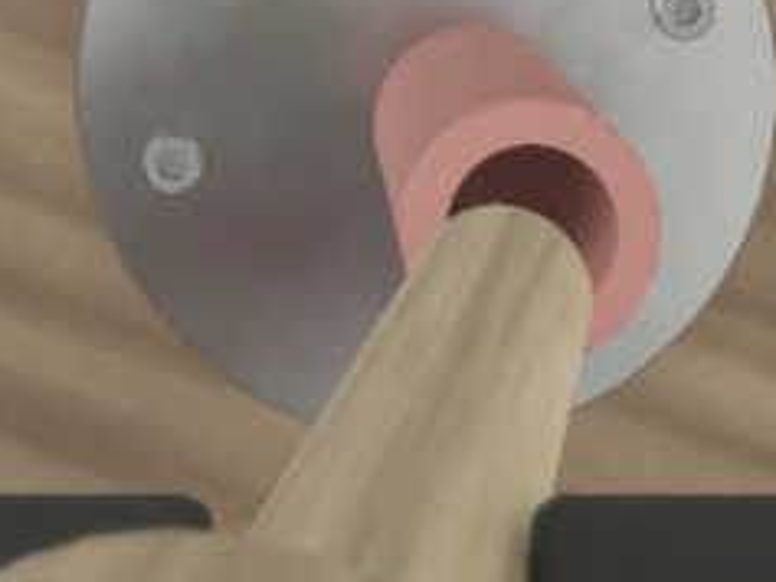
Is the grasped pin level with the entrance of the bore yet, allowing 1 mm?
No
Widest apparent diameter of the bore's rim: 176 px
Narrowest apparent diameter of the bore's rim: 172 px
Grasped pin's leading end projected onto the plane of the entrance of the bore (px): (462, 190)
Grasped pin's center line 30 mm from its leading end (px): (419, 497)
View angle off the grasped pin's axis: 16°
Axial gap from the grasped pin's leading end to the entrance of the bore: 24.5 mm
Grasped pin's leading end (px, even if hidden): (504, 289)
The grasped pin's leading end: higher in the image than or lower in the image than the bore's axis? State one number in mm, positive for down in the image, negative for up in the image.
-2.7
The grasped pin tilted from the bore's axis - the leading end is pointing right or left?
Right
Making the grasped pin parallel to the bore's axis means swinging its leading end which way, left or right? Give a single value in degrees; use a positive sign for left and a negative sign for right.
+13
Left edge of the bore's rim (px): (445, 231)
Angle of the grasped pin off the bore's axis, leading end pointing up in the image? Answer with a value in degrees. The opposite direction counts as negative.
0
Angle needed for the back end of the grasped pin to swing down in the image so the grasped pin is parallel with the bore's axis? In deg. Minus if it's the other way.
0
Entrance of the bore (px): (532, 231)
